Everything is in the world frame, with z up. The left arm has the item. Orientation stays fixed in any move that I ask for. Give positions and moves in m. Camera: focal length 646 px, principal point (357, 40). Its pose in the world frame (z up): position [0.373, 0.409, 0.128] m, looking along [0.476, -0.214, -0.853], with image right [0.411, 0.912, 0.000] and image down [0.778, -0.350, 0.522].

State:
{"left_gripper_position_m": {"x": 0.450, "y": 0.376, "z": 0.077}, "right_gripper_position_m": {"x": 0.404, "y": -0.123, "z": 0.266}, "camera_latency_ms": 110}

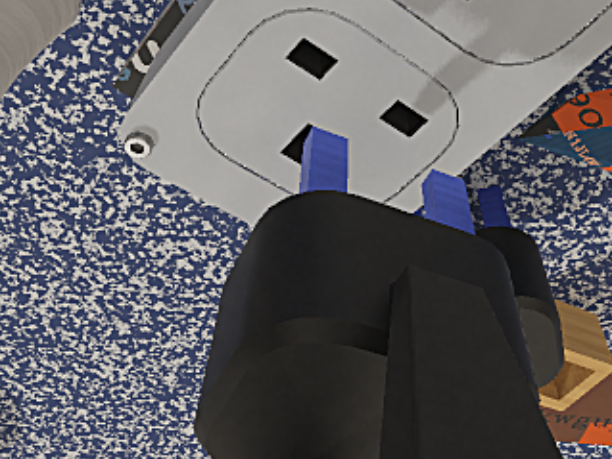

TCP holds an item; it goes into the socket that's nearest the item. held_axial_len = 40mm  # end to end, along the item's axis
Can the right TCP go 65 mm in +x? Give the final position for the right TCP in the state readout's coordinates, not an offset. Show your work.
Now at {"x": 0.404, "y": -0.123, "z": 0.266}
Move by {"x": 0.065, "y": 0.000, "z": 0.000}
x: 0.404 + 0.065 = 0.469
y: -0.123 + 0.000 = -0.123
z: 0.266 + 0.000 = 0.266
So: {"x": 0.469, "y": -0.123, "z": 0.266}
